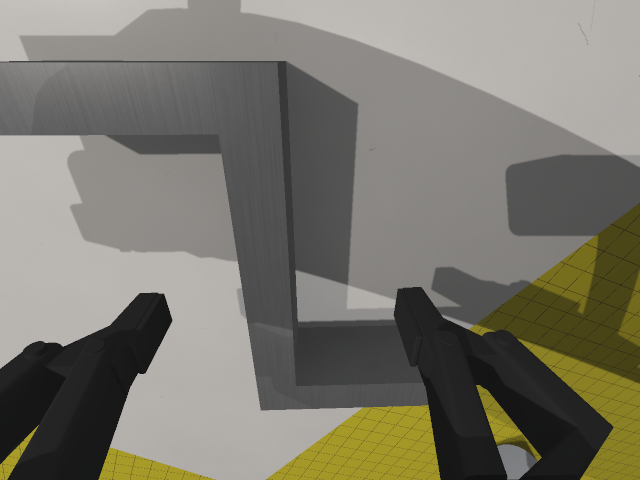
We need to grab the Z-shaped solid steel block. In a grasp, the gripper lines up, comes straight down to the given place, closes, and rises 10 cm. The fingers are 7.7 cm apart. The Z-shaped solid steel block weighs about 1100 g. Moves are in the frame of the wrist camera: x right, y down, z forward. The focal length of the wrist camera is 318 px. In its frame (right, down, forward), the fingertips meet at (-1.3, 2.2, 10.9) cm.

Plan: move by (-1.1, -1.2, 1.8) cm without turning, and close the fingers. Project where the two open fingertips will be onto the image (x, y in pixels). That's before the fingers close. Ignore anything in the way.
(164, 266) and (358, 263)

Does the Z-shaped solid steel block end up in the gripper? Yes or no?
Yes
